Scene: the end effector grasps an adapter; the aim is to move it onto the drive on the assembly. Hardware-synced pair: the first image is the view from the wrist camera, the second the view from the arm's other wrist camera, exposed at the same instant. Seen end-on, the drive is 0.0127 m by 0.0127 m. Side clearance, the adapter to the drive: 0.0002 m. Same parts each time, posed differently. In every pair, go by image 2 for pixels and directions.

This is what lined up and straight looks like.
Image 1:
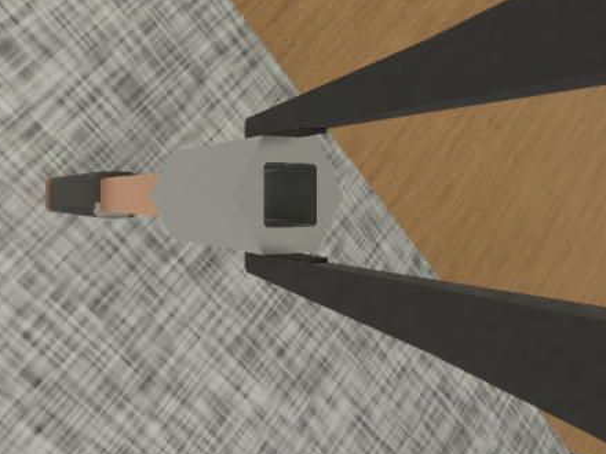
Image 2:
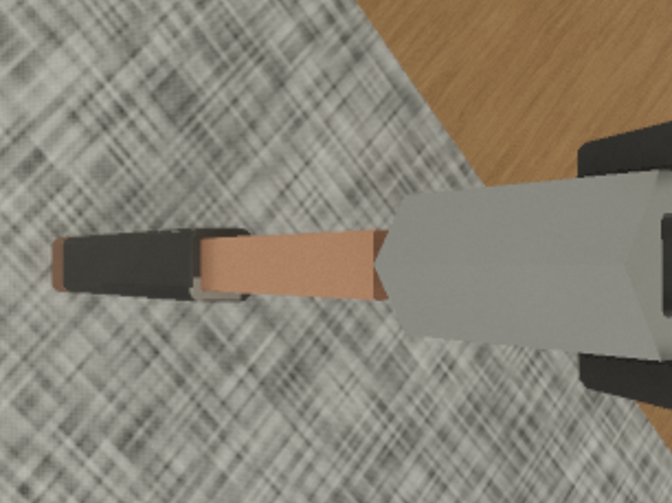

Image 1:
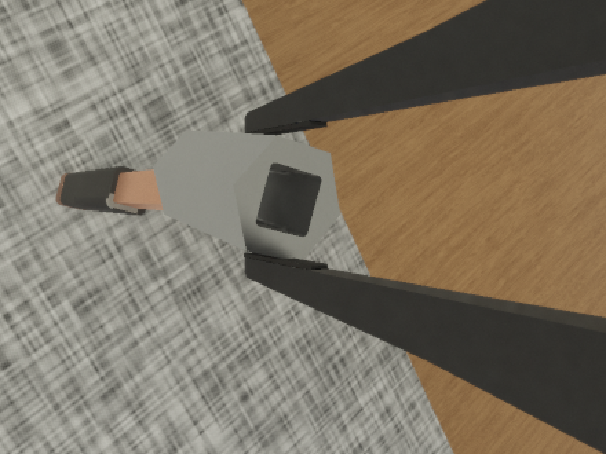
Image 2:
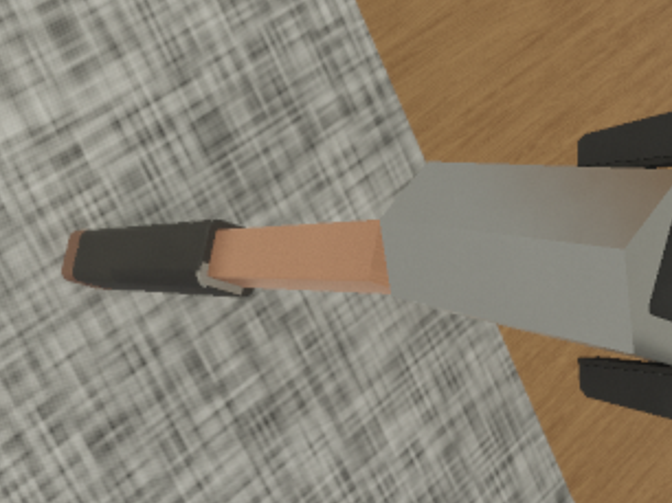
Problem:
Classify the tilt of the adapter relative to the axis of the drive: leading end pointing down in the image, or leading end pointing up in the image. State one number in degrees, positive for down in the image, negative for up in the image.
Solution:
-7.4
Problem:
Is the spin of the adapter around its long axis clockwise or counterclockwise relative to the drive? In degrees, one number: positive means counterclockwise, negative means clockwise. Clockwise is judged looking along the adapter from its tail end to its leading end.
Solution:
1.3
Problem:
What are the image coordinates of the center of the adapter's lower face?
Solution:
(437, 238)
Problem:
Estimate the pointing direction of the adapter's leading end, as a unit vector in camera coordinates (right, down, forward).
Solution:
[-0.40, -0.11, 0.91]
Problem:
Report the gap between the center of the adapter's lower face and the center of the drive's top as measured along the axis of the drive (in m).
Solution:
0.019 m
